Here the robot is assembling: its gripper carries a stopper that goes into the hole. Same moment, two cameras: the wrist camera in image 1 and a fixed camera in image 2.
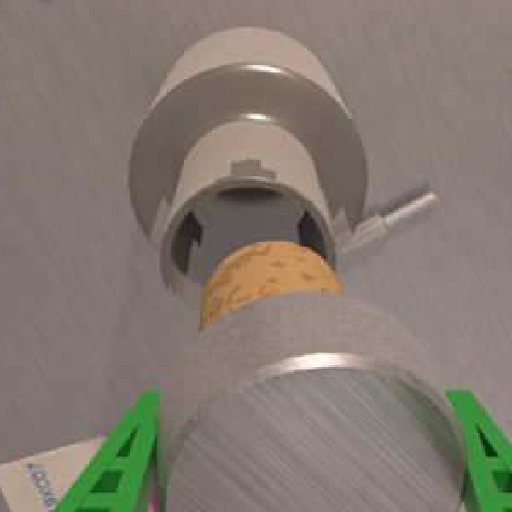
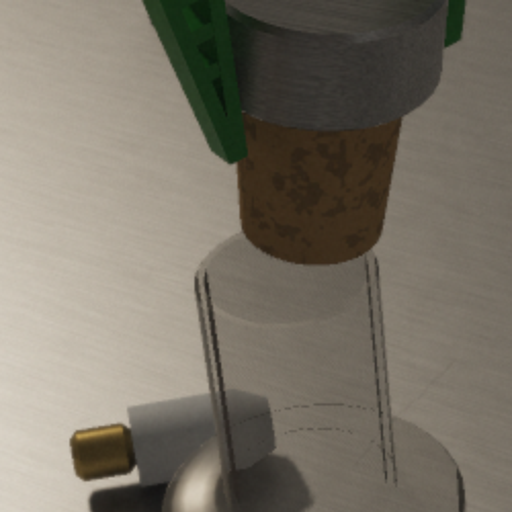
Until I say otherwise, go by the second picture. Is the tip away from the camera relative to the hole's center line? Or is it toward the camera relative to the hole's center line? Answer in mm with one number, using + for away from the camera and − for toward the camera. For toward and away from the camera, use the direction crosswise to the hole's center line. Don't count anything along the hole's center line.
-1
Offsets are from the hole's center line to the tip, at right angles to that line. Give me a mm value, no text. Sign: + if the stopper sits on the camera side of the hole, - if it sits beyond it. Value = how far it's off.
1
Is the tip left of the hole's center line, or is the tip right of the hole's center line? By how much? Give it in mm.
right, 5 mm
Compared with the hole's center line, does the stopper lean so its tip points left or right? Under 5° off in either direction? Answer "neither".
left
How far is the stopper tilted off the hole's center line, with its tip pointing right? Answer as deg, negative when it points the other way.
-7
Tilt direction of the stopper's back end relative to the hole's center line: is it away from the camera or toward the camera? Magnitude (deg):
toward, 1°
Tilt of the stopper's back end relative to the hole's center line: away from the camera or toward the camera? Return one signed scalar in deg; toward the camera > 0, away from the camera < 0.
1
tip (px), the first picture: [271, 305]
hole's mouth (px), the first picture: [248, 261]
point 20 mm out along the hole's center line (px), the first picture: [248, 308]
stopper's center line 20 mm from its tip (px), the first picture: [287, 371]
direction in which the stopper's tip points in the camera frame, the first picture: [-0.16, -0.37, 0.92]
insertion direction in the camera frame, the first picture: [-0.06, -0.28, 0.96]
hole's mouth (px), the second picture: [286, 273]
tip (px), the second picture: [311, 222]
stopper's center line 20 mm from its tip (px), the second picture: [317, 119]
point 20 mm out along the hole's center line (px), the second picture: [274, 173]
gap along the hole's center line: 10 mm
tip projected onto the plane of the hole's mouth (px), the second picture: [317, 274]
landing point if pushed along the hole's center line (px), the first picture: [269, 281]
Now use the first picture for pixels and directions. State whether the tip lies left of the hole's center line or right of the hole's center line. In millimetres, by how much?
right, 4 mm
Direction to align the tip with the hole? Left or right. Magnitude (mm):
left, 4 mm
